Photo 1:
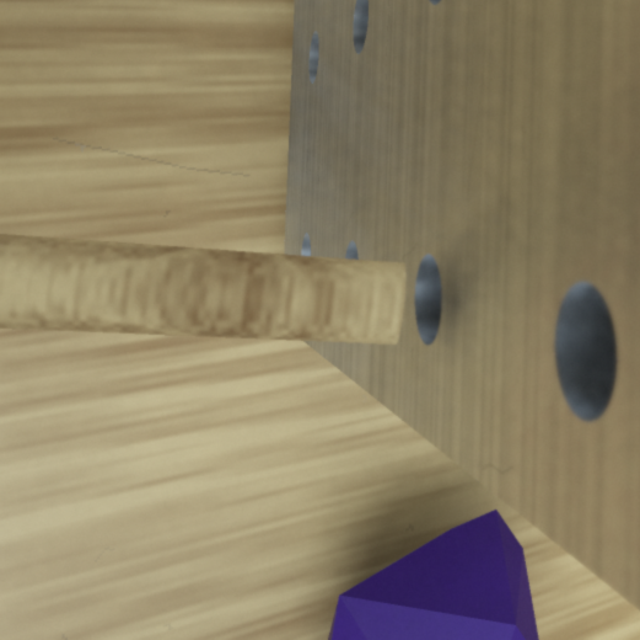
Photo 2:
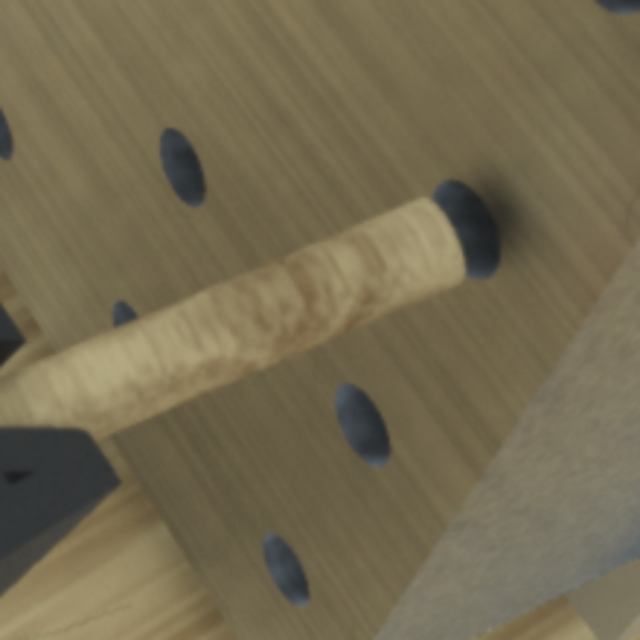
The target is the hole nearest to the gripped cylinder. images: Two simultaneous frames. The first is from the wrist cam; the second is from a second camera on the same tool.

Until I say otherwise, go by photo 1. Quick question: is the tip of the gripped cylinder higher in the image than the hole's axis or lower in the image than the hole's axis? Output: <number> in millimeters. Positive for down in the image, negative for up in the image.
+0.2
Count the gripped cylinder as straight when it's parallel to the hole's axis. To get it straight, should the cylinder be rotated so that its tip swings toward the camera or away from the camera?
Away from the camera
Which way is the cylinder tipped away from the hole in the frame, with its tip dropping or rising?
dropping
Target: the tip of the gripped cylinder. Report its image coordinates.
(399, 303)
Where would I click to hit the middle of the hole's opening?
(427, 299)
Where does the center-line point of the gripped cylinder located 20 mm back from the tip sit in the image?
(71, 284)
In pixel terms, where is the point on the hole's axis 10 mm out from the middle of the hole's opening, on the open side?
(279, 304)
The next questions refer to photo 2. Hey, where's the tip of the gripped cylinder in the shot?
(439, 241)
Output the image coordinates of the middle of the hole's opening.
(465, 229)
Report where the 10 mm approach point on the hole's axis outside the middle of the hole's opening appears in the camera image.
(326, 289)
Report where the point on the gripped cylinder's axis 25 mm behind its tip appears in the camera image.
(59, 404)
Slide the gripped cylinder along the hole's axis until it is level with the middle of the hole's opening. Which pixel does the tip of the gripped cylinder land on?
(468, 228)
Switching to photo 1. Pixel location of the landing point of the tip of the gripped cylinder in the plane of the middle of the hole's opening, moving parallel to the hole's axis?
(429, 302)
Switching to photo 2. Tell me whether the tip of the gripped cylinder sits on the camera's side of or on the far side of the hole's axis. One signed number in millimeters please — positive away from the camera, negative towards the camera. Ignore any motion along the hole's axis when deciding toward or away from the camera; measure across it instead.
-0.4
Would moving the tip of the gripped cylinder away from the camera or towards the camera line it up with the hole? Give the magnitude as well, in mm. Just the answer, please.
Away, 0.4 mm
